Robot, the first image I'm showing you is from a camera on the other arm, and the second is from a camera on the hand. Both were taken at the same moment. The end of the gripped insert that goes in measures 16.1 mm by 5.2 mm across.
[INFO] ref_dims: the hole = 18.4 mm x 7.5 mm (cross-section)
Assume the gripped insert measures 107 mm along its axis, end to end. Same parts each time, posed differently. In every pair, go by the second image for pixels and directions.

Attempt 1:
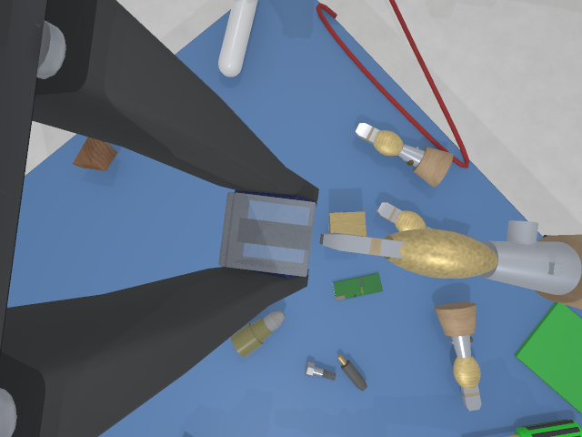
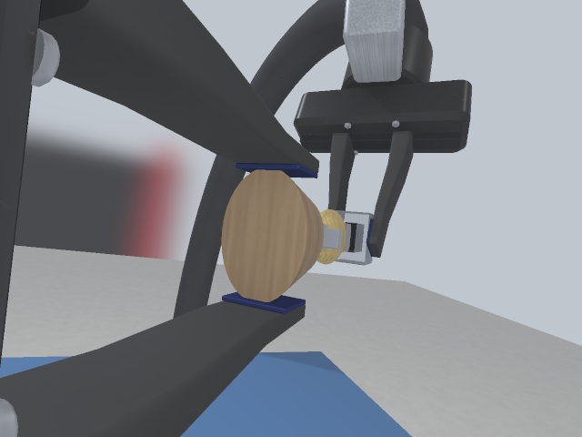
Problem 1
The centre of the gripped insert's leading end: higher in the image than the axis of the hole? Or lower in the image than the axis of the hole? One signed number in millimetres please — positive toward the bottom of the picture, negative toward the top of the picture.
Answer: +0.1

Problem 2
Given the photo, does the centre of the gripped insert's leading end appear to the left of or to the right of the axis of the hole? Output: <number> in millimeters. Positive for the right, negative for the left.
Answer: -0.1
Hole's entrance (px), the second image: (349, 237)
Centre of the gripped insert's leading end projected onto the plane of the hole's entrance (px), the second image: (349, 237)
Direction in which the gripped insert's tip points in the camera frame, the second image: [0.41, 0.06, 0.91]

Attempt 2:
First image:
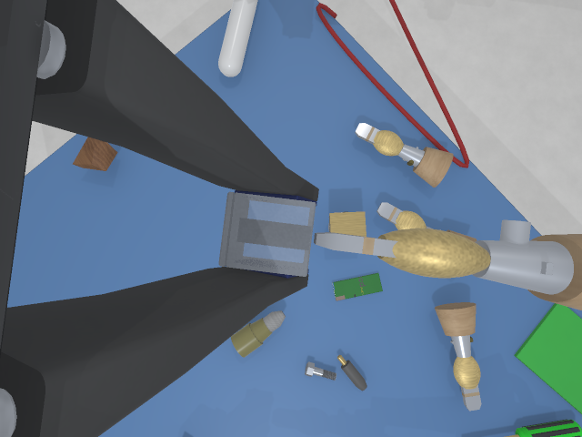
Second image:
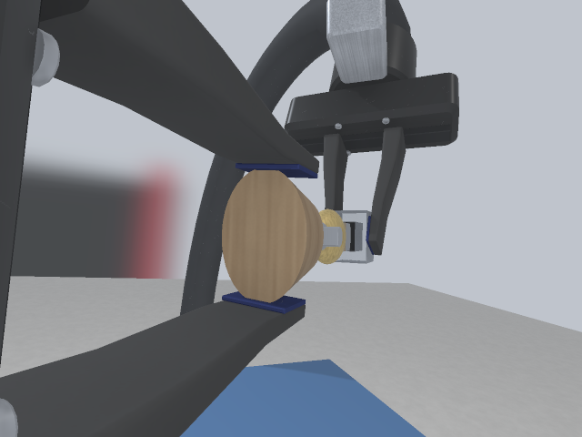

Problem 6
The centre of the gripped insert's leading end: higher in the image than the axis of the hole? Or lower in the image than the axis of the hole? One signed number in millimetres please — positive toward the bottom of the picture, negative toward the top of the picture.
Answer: +0.4

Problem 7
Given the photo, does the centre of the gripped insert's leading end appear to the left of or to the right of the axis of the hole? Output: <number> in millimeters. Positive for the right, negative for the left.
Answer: -0.2
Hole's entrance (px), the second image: (348, 236)
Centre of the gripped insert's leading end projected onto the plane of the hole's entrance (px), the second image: (348, 237)
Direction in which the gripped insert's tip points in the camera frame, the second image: [0.41, 0.06, 0.91]

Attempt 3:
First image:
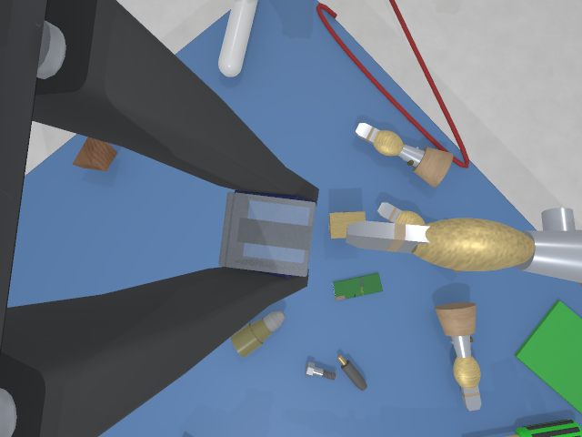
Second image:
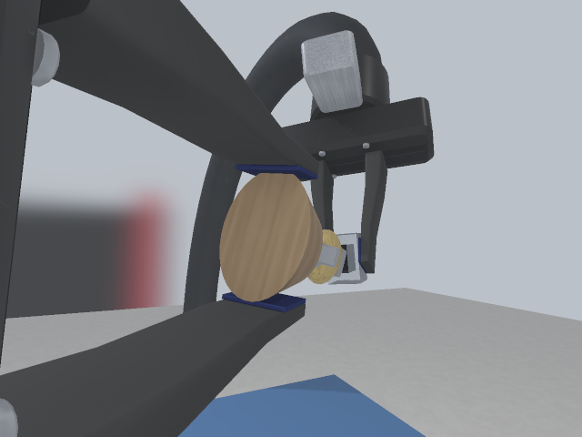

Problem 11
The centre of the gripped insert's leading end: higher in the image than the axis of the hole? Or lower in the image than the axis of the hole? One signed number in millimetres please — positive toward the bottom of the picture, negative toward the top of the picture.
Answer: +2.3

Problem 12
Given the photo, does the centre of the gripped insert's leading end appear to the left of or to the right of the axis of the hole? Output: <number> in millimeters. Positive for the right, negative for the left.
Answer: +2.8
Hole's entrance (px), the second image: (341, 258)
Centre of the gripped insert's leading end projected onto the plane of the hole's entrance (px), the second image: (346, 262)
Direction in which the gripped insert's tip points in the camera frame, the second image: [0.37, 0.21, 0.90]

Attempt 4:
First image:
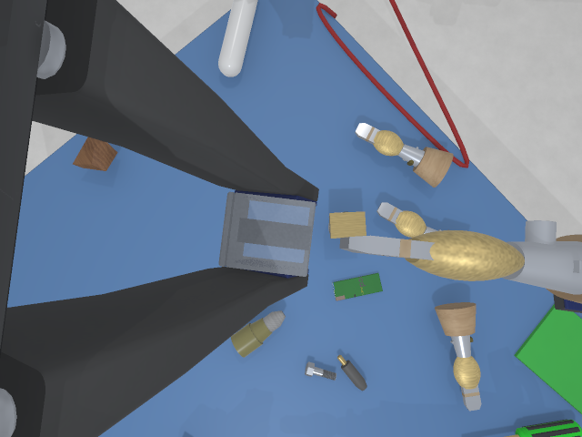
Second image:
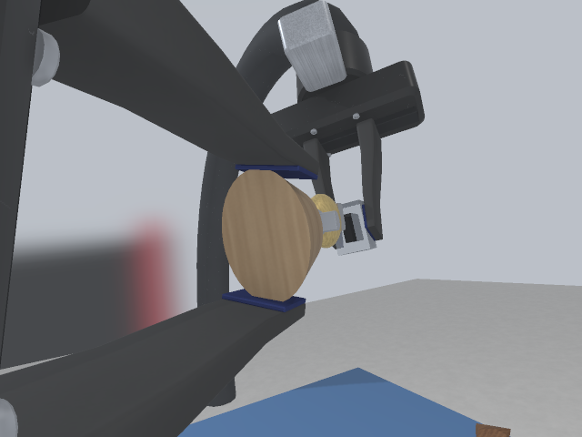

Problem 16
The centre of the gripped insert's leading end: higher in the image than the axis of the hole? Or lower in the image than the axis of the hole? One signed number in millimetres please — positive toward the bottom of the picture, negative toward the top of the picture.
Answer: -7.3

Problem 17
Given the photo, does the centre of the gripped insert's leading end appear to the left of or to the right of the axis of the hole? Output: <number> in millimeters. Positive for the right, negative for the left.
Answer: -1.8
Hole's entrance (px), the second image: (348, 228)
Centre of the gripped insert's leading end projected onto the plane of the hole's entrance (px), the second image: (345, 216)
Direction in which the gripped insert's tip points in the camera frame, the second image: [0.37, -0.06, 0.93]

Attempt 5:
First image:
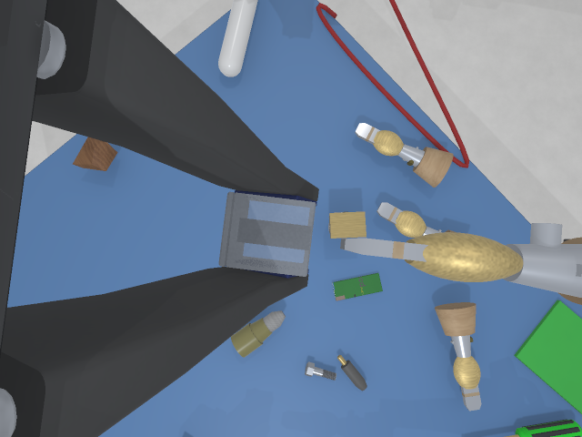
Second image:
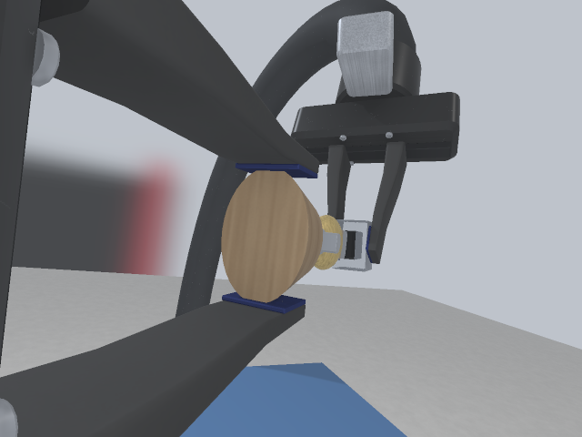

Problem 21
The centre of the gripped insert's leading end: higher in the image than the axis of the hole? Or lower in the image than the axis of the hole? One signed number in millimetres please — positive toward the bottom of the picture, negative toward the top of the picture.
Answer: 0.0

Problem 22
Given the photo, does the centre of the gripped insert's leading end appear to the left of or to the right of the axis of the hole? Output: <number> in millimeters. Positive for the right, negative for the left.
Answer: -0.8
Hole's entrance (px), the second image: (349, 244)
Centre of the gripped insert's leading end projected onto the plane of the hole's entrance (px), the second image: (348, 244)
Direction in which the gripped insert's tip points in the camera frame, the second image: [0.38, 0.10, 0.92]
